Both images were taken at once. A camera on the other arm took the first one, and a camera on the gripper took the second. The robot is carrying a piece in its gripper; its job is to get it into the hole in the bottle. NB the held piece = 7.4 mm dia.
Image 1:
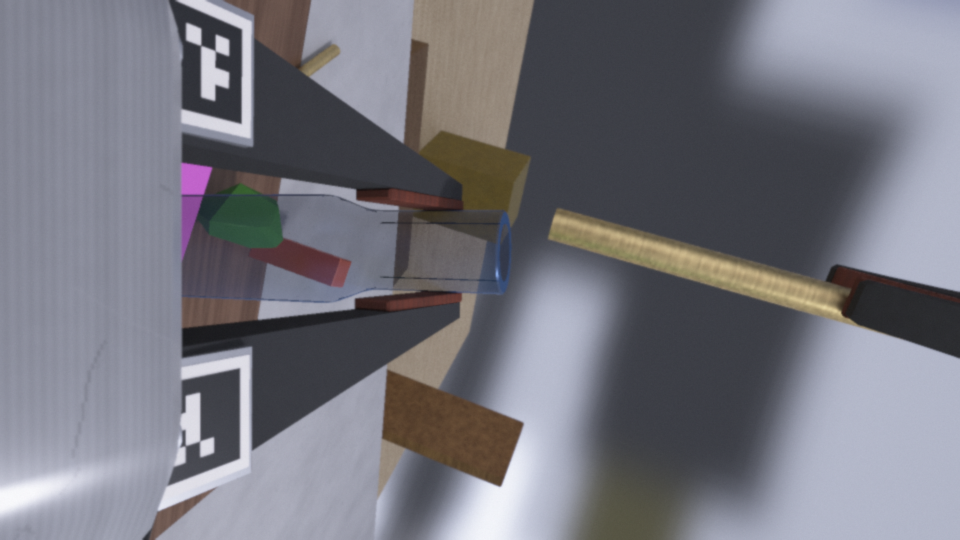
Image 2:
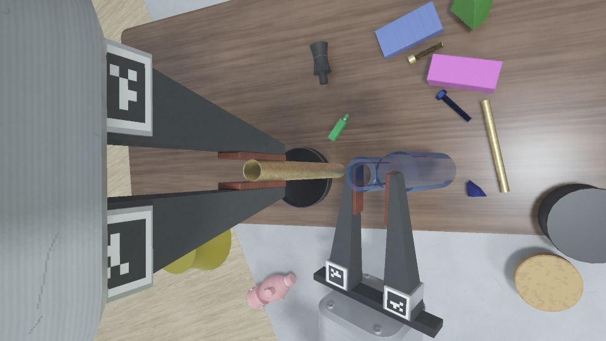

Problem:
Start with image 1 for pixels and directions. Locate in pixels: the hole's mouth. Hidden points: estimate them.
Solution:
x=504, y=252
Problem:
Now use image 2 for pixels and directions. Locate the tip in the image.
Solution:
x=338, y=170
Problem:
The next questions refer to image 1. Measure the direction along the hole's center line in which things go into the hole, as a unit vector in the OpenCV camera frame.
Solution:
[-0.97, -0.03, 0.23]
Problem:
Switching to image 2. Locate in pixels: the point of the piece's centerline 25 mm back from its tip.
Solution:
x=320, y=170
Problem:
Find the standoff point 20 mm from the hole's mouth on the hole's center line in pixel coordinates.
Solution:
x=338, y=175
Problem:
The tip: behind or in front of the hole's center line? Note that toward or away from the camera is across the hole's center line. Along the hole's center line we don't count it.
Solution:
behind
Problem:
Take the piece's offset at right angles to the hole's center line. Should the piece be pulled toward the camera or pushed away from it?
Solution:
pulled
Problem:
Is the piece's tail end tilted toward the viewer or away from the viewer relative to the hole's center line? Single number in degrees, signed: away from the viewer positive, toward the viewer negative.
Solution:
-15
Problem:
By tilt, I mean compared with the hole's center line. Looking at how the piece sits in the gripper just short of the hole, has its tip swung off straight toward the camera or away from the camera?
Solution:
Its tip has swung 15° away from the camera.
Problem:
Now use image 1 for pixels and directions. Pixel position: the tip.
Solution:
x=552, y=223
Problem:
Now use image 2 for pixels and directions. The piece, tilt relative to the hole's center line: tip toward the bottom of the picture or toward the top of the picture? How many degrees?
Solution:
0 degrees
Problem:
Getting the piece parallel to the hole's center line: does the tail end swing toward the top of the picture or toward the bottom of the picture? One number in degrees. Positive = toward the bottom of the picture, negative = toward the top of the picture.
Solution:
0
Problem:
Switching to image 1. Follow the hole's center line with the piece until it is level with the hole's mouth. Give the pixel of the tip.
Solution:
x=506, y=223
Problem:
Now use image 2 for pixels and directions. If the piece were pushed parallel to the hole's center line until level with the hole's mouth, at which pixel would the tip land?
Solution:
x=349, y=170
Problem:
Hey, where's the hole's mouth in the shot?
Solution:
x=359, y=174
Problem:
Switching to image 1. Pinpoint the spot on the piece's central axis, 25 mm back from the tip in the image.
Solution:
x=661, y=253
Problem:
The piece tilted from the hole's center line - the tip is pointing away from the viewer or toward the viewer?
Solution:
toward
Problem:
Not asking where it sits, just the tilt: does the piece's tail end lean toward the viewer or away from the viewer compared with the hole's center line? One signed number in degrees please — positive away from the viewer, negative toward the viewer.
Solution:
+4
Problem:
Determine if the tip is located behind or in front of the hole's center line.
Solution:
behind
